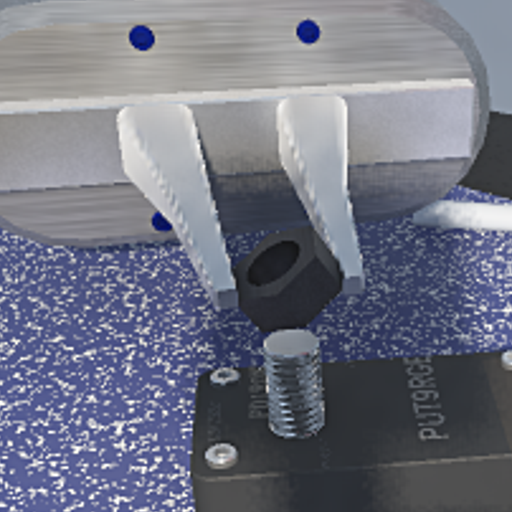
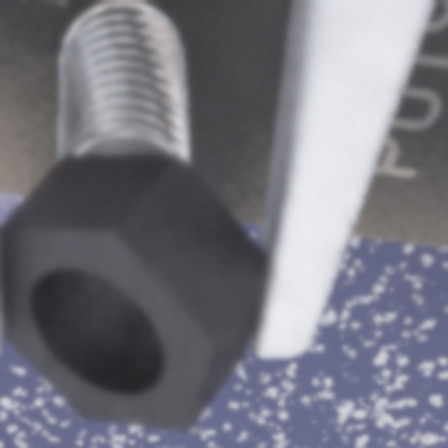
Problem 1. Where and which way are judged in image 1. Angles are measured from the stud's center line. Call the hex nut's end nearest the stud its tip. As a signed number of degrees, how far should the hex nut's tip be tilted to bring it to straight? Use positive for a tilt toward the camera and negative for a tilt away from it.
+9°
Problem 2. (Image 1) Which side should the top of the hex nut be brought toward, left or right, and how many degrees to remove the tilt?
Right, 30°
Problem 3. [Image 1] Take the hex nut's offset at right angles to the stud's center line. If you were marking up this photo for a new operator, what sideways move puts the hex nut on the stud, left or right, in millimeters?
Left, 2.1 mm
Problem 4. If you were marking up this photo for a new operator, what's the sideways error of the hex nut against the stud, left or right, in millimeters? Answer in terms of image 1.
Right, 2.1 mm
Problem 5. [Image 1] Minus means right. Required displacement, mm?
2.1 mm
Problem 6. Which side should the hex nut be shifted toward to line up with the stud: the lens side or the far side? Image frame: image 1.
the lens side
